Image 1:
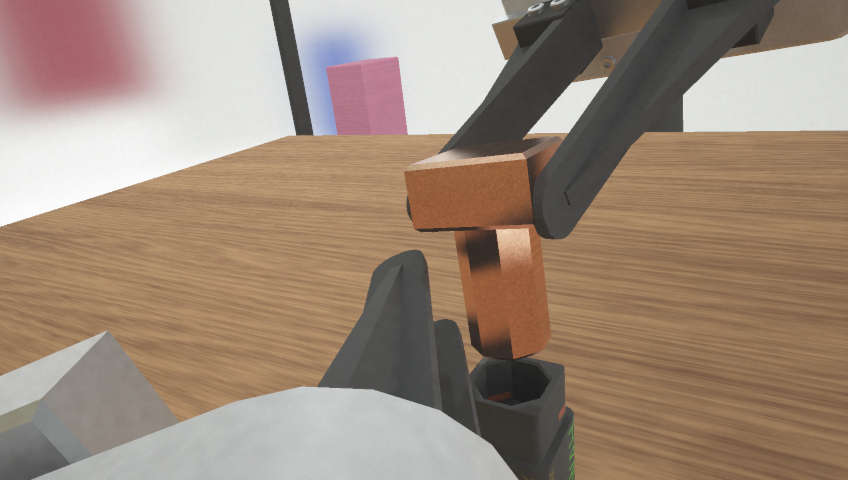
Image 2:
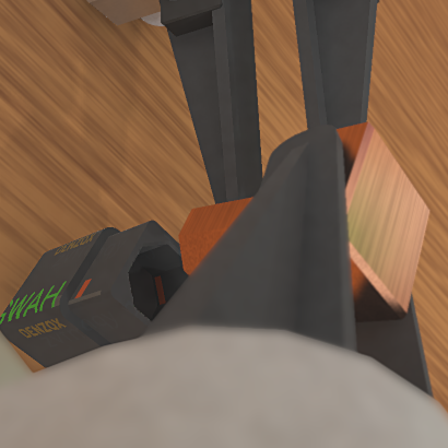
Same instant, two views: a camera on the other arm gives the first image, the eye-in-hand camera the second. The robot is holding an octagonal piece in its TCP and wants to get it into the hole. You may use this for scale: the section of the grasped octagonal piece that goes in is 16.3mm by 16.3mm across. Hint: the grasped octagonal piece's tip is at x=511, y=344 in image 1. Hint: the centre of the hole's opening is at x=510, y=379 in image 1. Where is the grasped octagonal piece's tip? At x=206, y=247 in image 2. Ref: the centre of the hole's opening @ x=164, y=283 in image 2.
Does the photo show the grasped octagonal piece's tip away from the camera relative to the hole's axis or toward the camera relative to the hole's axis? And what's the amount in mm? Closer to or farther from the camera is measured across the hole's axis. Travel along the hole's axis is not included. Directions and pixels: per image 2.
away, 2 mm
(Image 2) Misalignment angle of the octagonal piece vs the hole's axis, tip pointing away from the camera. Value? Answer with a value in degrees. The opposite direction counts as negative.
0
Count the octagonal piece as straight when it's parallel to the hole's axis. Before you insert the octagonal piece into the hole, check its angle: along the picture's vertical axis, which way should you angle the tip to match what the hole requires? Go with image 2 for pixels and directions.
Down
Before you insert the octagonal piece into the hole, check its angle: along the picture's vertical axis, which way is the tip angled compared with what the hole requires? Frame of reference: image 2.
Up
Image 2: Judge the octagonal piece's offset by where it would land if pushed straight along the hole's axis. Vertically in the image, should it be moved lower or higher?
Lower
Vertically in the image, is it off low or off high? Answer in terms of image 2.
High
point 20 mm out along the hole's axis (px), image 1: x=506, y=305
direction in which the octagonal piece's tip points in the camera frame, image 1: [0.16, 0.95, 0.26]
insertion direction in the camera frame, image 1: [0.12, 0.92, 0.37]
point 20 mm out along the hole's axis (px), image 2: x=233, y=262
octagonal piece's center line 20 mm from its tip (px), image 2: x=284, y=235
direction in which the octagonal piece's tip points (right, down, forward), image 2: [-0.83, 0.18, 0.52]
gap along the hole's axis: 13 mm
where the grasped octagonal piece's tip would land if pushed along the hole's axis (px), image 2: x=164, y=261
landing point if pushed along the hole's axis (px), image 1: x=514, y=391
